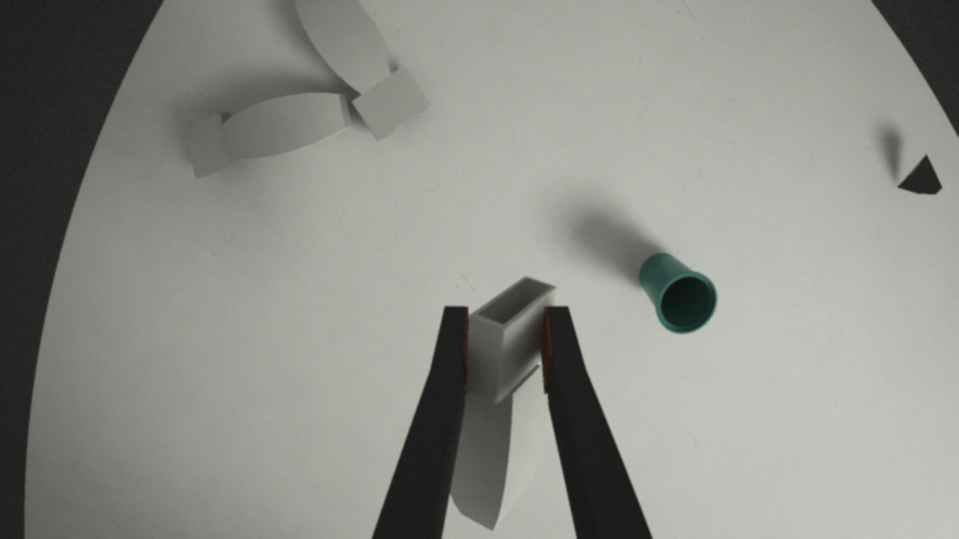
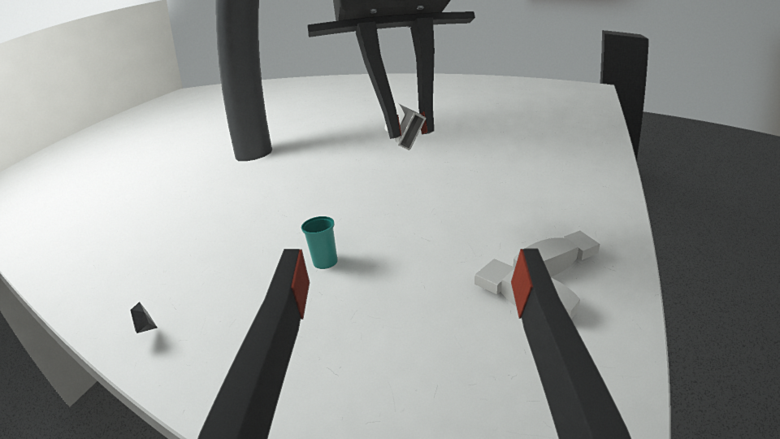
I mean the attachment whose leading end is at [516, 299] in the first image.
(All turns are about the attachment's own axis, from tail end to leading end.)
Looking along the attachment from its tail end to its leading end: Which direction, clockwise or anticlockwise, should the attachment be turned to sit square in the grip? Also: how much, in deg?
Clockwise, 32°
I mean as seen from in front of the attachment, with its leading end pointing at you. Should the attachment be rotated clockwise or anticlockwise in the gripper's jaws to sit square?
Anticlockwise
